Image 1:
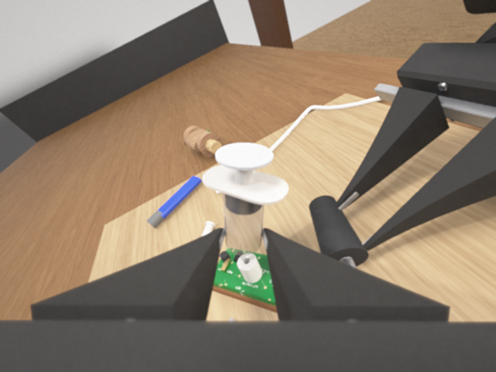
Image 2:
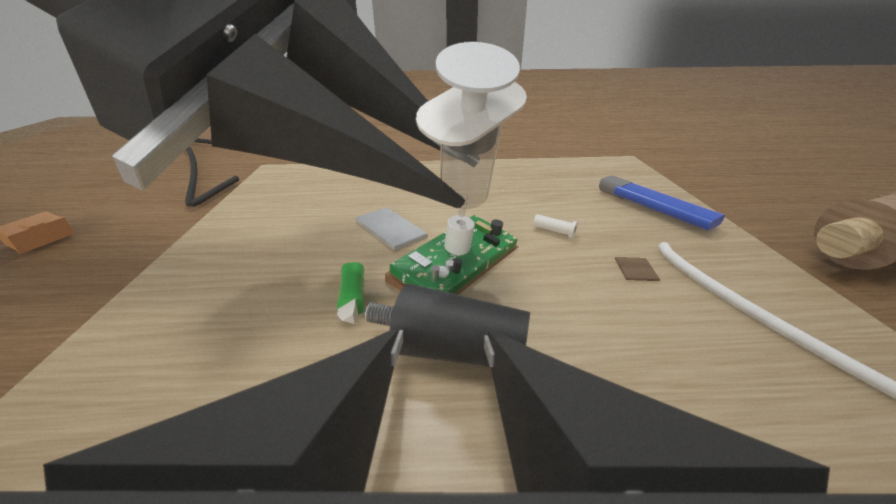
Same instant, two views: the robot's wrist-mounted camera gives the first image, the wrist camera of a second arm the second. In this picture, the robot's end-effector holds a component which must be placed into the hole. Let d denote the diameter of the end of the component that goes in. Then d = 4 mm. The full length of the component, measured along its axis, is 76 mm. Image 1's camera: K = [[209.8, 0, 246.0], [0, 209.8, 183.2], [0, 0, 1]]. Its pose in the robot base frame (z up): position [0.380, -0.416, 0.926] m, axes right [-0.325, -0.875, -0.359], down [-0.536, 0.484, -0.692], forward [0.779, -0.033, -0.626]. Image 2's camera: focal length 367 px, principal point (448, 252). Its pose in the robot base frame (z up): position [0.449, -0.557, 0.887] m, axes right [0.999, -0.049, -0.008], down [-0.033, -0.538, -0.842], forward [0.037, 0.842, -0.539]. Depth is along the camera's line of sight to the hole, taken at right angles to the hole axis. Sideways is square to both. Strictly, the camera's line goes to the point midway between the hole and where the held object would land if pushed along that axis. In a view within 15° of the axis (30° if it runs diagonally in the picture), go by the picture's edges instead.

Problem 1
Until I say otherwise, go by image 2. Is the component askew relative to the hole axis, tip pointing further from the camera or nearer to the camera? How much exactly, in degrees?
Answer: further, 18 degrees
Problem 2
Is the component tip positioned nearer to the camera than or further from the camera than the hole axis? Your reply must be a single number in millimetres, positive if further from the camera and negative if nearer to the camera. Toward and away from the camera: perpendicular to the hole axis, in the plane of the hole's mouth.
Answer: 1.2
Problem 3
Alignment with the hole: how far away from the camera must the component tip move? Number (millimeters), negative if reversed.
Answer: -1.2
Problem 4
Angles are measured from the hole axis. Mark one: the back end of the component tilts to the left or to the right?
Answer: left
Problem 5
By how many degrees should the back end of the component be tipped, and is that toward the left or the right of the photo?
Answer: 2°, toward the right.
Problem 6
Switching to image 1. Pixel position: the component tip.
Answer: (243, 258)
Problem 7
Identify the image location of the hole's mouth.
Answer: (246, 261)
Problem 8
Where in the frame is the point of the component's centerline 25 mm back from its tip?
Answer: (243, 231)
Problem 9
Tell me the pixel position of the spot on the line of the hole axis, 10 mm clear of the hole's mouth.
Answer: (241, 251)
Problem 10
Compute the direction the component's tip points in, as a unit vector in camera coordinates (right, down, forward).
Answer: [-0.02, 0.84, 0.54]
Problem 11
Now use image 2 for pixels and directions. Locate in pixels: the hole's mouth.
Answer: (461, 222)
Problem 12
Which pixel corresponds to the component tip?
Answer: (461, 214)
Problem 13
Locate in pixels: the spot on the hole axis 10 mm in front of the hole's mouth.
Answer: (464, 205)
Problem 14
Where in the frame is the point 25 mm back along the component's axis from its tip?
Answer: (465, 178)
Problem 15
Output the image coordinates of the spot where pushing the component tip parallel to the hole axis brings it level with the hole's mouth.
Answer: (460, 220)
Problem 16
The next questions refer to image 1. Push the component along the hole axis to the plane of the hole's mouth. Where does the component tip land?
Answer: (244, 262)
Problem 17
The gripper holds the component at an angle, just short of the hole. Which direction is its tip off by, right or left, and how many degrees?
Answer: Left, 17 degrees
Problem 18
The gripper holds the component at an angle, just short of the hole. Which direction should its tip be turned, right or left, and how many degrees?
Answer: Right, 17 degrees
